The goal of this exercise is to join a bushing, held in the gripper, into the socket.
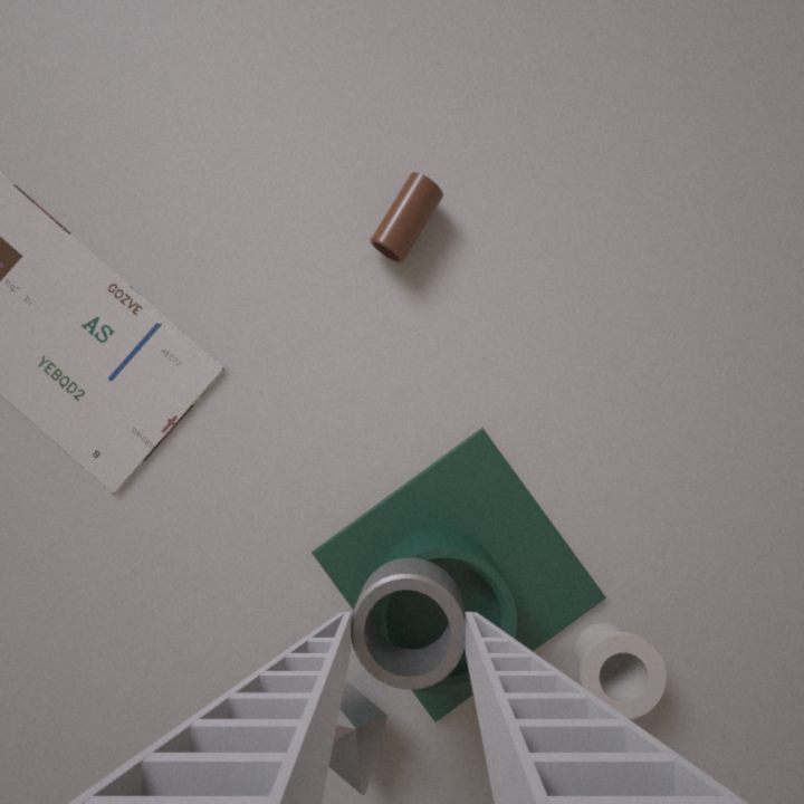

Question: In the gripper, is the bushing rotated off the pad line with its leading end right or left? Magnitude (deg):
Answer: 4 deg right
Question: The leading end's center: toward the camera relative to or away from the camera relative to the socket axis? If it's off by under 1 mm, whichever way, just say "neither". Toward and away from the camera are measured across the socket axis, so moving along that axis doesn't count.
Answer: Toward
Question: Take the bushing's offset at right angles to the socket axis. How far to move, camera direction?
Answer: 5 mm away from the camera.
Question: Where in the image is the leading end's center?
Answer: [410, 610]
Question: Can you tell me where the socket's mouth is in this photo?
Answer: [444, 622]
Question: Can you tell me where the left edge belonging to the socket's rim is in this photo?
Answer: [386, 627]
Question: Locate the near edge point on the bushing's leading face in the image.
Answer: [406, 557]
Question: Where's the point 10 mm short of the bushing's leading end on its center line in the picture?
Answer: [408, 624]
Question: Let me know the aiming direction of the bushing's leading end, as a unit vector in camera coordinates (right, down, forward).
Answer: [0.07, 0.00, 1.00]
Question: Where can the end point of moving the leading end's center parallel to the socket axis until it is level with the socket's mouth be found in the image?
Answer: [410, 608]
